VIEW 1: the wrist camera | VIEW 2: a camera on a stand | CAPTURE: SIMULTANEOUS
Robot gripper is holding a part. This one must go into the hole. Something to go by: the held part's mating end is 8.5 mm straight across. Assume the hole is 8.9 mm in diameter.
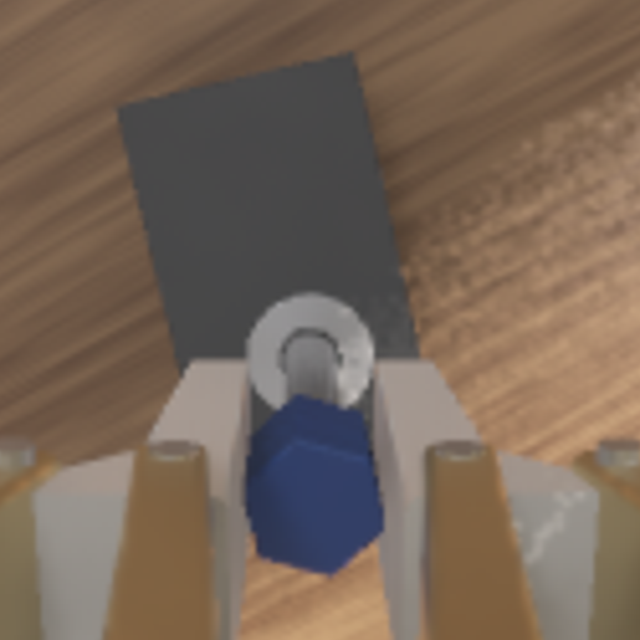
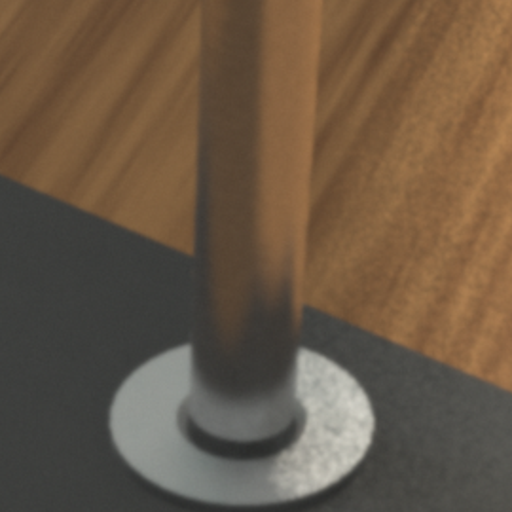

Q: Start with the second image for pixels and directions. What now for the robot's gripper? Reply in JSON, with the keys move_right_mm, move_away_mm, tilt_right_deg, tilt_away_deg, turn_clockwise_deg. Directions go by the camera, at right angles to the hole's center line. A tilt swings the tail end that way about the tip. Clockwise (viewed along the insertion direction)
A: {"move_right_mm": 0.0, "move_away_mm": 0.0, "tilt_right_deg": -1, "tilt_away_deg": -1, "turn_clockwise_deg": 0}
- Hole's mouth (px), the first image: [310, 357]
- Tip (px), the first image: [310, 359]
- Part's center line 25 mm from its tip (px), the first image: [311, 399]
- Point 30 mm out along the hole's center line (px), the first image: [305, 406]
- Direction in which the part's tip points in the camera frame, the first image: [0.00, -0.14, 0.99]
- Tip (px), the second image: [242, 407]
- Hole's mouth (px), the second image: [241, 418]
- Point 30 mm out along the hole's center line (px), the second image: [248, 93]
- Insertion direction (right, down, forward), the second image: [-0.02, 0.74, 0.67]
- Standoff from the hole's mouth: 1.1 mm
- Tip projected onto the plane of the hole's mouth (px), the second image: [241, 418]
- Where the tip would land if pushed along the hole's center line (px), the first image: [310, 357]
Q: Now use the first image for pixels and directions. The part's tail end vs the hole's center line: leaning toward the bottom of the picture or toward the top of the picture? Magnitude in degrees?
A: 0°
